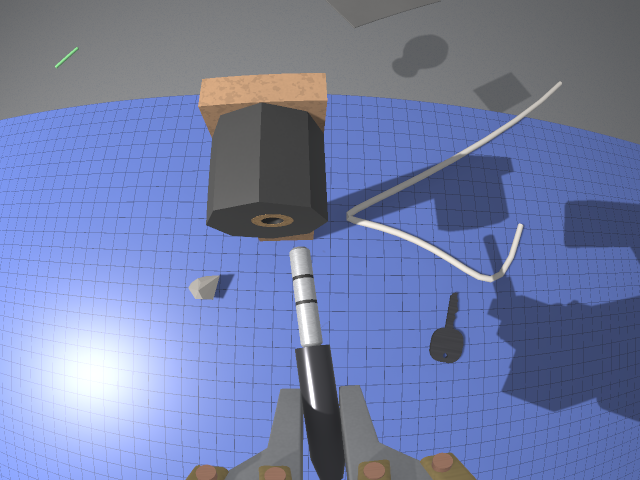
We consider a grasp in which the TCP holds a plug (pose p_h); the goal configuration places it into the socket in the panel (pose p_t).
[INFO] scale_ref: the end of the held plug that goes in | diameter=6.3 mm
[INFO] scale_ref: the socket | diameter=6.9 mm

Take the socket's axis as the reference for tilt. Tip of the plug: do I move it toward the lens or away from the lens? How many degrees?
Toward the lens, 6°

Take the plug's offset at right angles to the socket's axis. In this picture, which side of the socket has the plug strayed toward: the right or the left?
It has strayed toward the right.

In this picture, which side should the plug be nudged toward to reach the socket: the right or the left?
It should be nudged toward the left.

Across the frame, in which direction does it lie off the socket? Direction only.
right

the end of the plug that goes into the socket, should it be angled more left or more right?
right

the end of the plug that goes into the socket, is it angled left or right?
left

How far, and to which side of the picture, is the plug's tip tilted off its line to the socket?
5° to the left

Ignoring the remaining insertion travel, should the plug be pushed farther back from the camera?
No.

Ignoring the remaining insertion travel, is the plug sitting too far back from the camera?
Yes.

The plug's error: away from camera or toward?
Away from the camera.
